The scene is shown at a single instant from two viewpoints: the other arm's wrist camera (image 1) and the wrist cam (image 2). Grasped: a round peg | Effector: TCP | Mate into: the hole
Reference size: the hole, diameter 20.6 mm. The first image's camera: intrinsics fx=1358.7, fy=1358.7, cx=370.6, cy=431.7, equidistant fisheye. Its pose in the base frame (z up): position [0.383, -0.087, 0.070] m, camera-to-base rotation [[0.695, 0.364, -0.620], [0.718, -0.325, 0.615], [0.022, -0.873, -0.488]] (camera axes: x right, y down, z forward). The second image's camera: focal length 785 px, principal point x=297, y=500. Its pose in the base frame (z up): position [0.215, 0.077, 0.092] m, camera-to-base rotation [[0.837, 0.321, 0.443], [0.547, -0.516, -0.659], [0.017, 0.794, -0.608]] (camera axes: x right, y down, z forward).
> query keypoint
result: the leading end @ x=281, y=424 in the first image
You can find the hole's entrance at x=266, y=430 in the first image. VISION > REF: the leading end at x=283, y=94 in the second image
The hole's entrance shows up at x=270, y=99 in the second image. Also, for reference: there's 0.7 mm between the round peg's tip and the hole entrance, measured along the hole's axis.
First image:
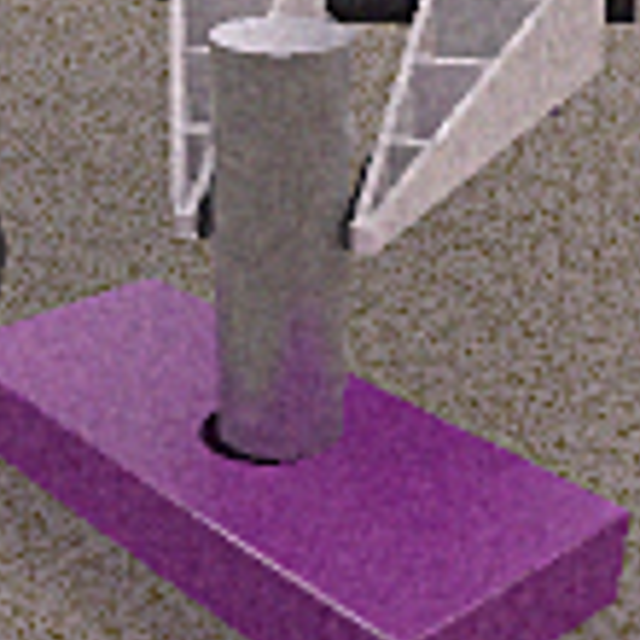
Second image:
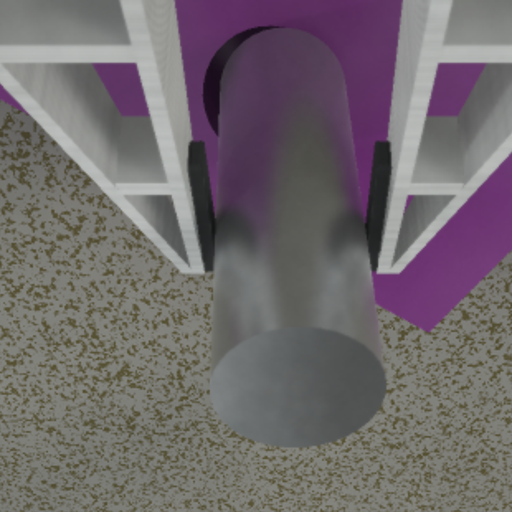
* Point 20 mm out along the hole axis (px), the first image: x=265, y=308
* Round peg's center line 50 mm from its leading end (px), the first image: x=281, y=107
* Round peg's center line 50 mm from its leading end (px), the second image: x=294, y=325
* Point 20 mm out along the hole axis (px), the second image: x=269, y=169
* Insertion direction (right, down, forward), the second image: [-0.02, -0.79, 0.61]
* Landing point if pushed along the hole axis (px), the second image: x=283, y=92
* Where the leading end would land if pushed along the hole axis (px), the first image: x=281, y=428

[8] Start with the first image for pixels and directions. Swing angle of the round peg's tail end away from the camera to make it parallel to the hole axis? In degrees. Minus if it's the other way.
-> 3.1

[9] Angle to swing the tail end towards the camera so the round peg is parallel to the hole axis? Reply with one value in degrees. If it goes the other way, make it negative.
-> -3.1

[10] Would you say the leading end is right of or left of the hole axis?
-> Right

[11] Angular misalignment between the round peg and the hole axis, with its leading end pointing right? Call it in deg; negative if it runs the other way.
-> -0.3

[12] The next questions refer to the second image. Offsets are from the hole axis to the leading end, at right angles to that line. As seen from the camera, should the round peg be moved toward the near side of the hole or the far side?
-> far

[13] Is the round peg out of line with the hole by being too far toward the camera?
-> Yes
